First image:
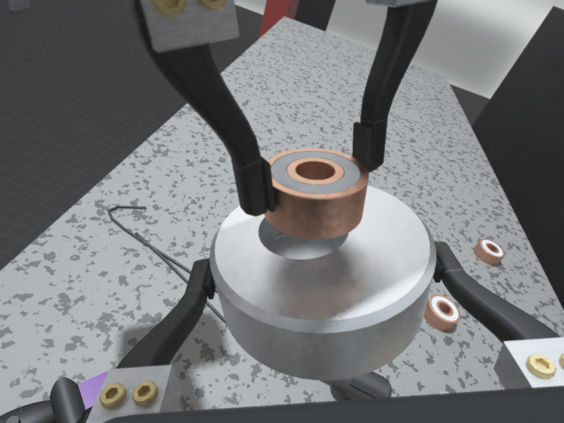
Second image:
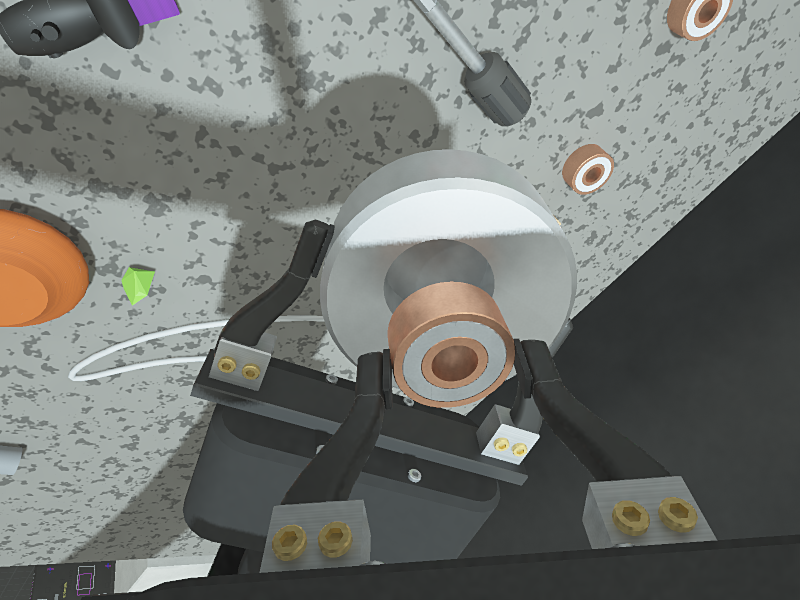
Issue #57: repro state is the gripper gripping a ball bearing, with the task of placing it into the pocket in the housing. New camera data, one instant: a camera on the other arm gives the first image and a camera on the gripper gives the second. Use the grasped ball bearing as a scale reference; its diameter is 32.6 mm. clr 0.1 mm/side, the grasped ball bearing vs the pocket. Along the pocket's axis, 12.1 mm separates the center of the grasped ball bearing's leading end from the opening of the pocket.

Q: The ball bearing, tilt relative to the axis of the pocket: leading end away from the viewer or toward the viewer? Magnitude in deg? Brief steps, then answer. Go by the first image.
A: If it were straight, the ball bearing would be seen about 54° from end-on
It's seen about 56° from end-on
Its rear end leans 56 - 54 = 2° away from the viewer, so its leading end points toward the viewer
Answer: toward, 2 degrees
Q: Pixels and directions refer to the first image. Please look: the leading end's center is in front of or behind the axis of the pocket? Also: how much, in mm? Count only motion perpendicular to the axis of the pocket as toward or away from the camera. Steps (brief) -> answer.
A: The first image: leading end at (312, 208), pocket at (303, 227)
The second image: leading end at (444, 330), pocket at (439, 289)
Let g be the gap along the axis, d the offset away from the first image's camera, and s the offset to the right in the first image
s ≈ 3.5 mm
In the first image it looks 6.1 mm out along the axis: 0.78 g + 0.63 d - 0.01 s = 6.1
In the second image it looks 11.8 mm out along the axis: 0.54 g - 0.69 d + 0.49 s = 11.8
Solving: g = 12.1 mm, d = -5.2 mm
Answer: in front, 5.2 mm
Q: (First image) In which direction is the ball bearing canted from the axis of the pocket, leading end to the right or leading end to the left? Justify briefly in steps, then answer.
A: Leading end at (312, 208)
10 mm back along its center line: (314, 182)
If it were straight, that would be at (311, 182)
The difference has a component of 3.0 px to the right
At about 3.2 px/mm, that's 3.0 / 3.2 = 0.9 mm
Its rear end leans asin(0.9 / 10) = 5° that way, so its leading end points to the left
Answer: left
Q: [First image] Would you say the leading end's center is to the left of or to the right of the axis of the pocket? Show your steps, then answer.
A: Leading end at (312, 208), pocket at (303, 227)
Gap along the axis ≈ 12.1 mm
Pushed straight in, it lands at (313, 236)
Its miss has a component of 10.0 px to the right
Scale that way ≈ 2.82 px/mm
Offset = 10.0 / 2.82 = 3.5 mm
Answer: right
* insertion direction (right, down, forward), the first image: [0.08, 0.80, 0.60]
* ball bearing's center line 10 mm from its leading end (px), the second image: (451, 353)
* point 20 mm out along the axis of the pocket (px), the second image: (445, 329)
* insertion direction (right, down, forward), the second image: [-0.03, -0.56, 0.83]
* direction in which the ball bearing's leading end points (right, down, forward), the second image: [-0.12, -0.57, 0.82]
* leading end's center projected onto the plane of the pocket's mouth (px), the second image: (441, 306)
